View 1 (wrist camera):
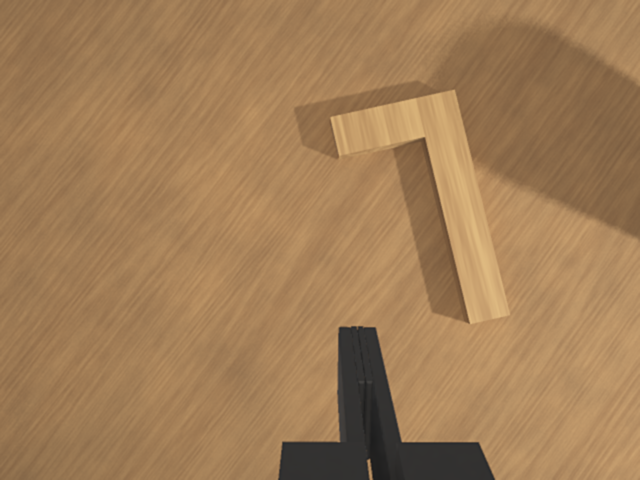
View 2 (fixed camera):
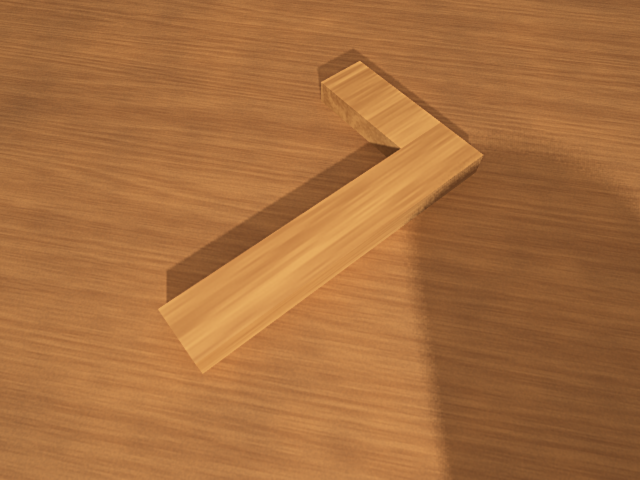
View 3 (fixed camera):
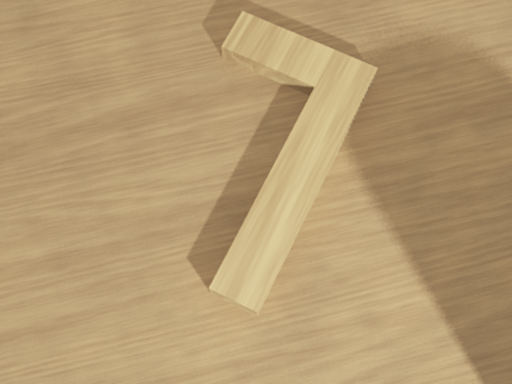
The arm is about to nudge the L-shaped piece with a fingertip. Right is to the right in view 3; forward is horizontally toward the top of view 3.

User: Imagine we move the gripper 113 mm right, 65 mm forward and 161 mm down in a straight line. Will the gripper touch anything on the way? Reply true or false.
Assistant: true
